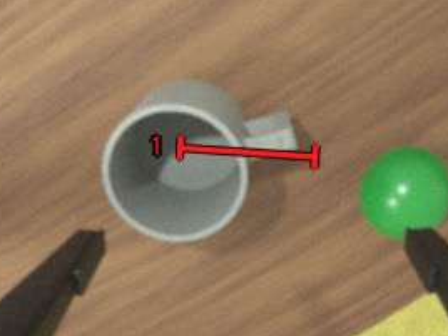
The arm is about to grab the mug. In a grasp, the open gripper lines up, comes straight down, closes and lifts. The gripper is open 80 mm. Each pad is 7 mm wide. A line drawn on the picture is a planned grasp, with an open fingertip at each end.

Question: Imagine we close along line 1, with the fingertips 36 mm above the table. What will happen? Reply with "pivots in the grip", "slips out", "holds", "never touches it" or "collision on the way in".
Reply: holds
